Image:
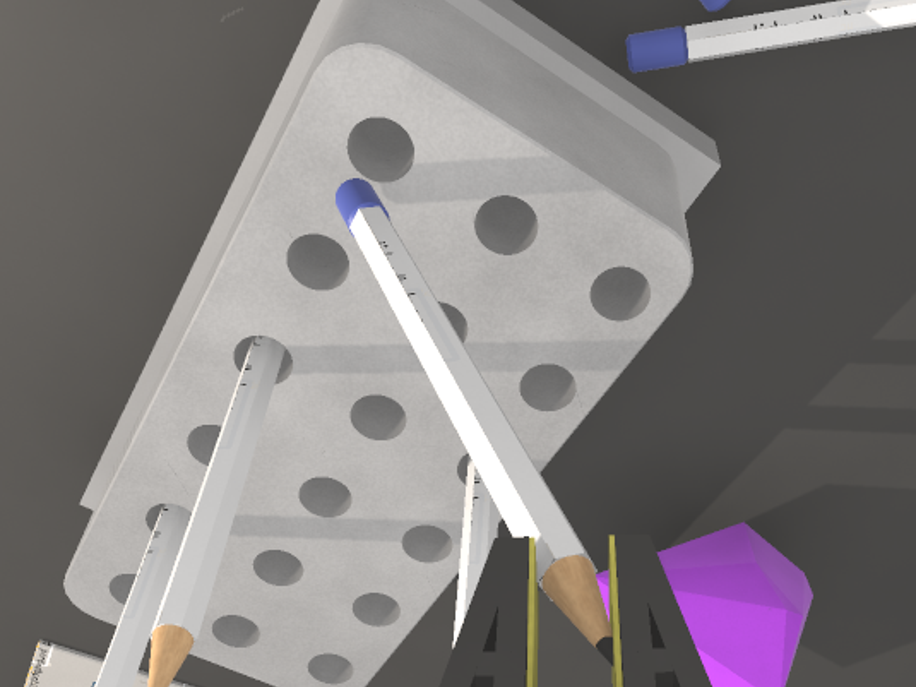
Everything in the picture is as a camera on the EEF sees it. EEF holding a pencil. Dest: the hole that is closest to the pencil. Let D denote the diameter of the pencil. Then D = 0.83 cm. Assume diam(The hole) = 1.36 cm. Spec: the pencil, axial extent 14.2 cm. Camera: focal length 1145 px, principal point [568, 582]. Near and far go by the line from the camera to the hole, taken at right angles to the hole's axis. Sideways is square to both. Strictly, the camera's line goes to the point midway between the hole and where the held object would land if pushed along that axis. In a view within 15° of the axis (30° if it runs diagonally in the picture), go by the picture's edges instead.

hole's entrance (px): [380, 150]
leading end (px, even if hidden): [354, 196]
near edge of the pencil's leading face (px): [357, 181]
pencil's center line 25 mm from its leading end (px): [383, 248]
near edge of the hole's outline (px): [389, 119]
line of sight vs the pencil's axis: 25.1 degrees
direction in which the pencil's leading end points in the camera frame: [-0.35, -0.63, 0.69]
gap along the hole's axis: 4.1 mm
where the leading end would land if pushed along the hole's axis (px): [356, 187]
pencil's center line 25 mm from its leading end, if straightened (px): [338, 256]

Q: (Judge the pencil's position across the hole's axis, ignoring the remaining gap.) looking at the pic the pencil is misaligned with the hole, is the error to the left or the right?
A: to the left

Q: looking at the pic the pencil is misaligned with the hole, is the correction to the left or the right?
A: to the right

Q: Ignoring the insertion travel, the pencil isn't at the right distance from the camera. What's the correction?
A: Bring it closer to the camera.

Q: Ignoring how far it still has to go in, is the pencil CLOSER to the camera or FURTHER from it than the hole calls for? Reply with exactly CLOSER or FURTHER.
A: FURTHER

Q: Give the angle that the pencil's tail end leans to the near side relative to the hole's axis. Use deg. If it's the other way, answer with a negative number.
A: +8.7

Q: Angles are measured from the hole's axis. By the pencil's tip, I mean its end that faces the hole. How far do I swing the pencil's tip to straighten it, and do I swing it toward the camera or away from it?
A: 8.7°, toward the camera
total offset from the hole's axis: 9.8 mm
